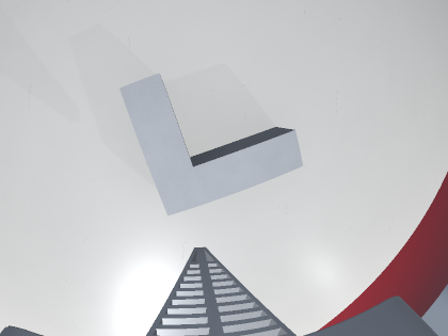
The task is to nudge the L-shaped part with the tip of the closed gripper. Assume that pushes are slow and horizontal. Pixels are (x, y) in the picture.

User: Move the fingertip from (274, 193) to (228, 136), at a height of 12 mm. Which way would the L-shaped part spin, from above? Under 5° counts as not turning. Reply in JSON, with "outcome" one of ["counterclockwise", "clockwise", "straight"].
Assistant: {"outcome": "counterclockwise"}
